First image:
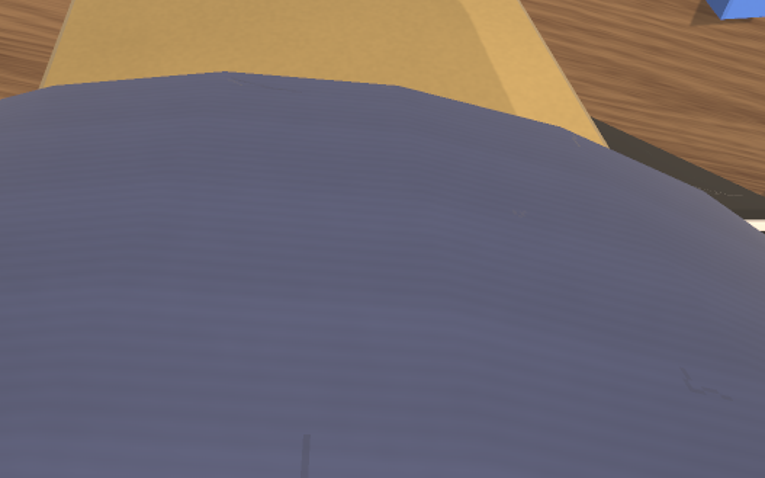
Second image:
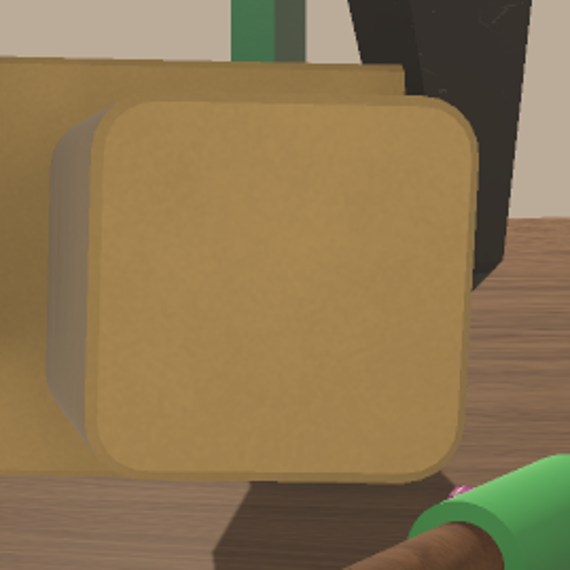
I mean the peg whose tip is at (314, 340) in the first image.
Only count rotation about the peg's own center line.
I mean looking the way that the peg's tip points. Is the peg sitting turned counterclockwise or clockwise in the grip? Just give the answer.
counterclockwise

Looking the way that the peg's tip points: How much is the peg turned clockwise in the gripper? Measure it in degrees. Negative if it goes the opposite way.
-7
